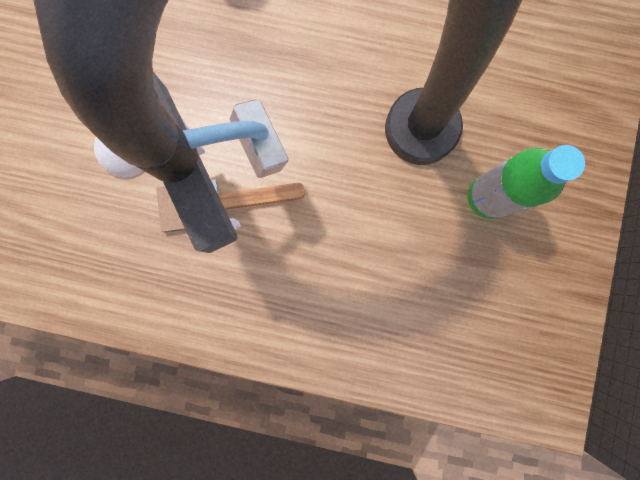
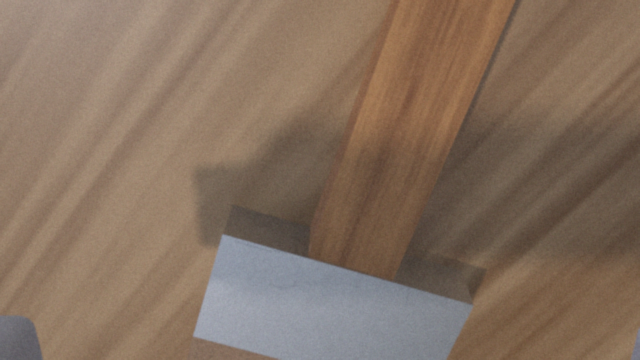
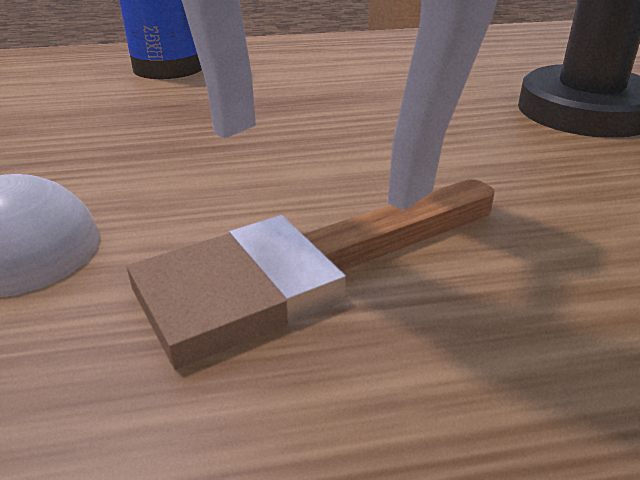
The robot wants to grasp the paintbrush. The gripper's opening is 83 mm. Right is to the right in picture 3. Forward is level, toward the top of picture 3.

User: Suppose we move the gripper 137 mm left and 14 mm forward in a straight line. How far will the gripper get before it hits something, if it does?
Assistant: All the way
